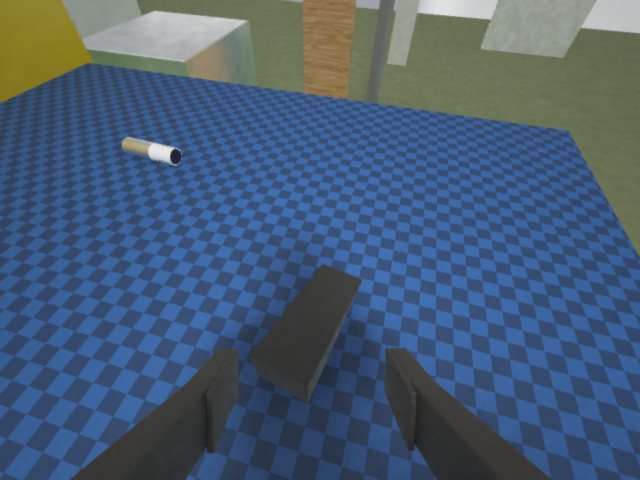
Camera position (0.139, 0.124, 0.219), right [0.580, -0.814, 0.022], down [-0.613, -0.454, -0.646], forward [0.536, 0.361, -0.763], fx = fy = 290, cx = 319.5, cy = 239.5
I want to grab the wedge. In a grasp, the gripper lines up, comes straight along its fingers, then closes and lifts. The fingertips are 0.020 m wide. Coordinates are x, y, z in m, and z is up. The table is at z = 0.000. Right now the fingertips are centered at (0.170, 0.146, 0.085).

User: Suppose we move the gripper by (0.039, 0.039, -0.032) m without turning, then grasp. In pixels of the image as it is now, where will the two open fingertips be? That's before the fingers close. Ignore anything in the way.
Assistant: (248, 295) and (348, 295)

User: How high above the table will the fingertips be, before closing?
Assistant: 0.054 m

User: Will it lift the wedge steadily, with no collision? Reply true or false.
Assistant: false
